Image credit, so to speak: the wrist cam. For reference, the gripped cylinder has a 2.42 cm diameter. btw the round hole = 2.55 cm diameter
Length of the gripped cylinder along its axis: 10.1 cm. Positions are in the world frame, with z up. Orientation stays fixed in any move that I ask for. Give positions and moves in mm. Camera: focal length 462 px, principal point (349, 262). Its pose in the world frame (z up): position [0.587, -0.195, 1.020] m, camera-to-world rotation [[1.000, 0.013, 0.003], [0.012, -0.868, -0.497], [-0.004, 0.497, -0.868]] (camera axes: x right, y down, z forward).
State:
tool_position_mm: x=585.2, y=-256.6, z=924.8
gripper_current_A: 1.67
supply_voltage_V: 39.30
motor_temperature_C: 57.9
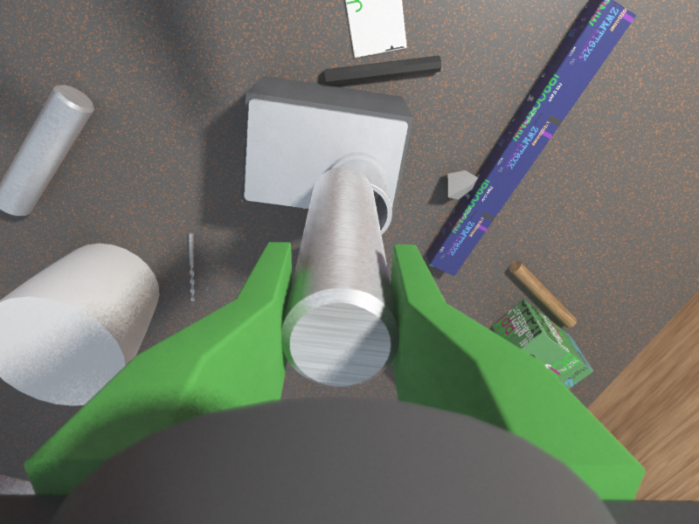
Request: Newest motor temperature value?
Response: 57.9 C
